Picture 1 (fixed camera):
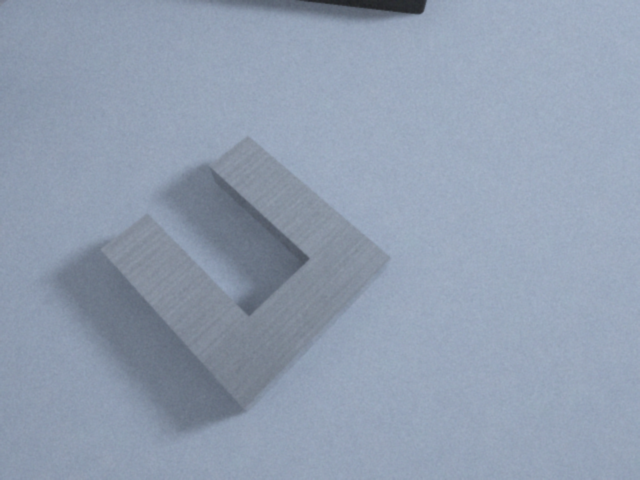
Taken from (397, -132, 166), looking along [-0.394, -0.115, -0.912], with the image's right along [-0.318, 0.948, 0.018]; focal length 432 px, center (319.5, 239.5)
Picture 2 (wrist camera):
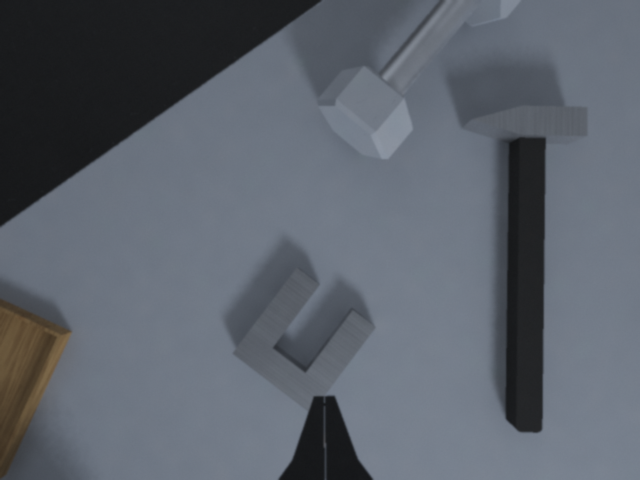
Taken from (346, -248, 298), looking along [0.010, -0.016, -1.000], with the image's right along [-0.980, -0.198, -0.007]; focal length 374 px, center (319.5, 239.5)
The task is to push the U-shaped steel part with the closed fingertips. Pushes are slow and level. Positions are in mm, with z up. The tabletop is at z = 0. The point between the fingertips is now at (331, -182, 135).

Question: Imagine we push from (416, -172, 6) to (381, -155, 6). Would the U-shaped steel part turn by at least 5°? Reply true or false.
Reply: true
